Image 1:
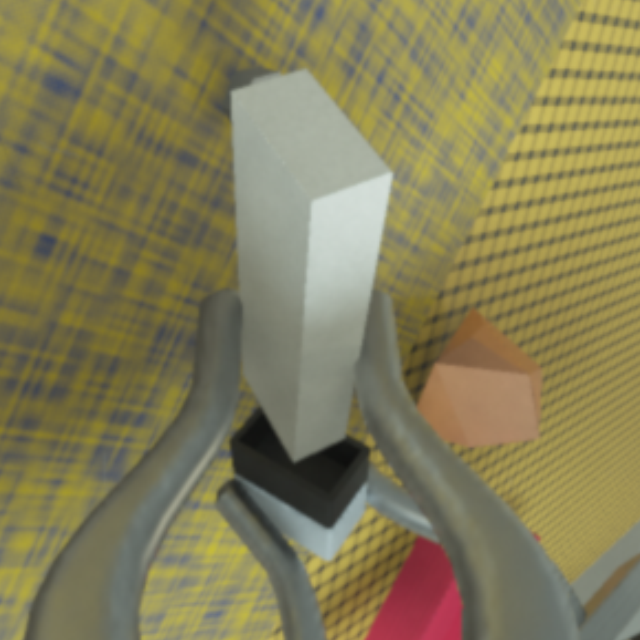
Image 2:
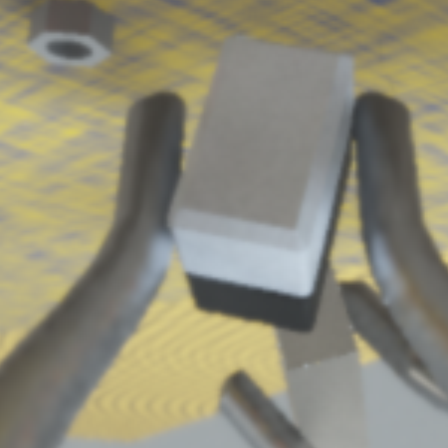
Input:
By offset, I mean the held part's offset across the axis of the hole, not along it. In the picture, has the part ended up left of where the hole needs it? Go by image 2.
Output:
No

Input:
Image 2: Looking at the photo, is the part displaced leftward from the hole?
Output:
No

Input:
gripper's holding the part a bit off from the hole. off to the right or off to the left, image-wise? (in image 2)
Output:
to the right

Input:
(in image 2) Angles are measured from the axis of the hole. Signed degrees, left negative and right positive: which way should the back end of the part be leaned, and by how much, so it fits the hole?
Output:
-3°

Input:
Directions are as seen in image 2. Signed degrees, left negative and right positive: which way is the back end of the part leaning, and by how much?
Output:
+3°

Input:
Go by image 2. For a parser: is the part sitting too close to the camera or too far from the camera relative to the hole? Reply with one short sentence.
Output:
It is too close to the camera.

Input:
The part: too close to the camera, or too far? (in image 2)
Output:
Too close

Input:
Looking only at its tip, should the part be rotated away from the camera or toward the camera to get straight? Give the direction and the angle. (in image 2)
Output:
Toward the camera, 8°

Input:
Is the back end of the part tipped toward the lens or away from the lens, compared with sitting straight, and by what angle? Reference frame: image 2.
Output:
Toward the lens, 8°
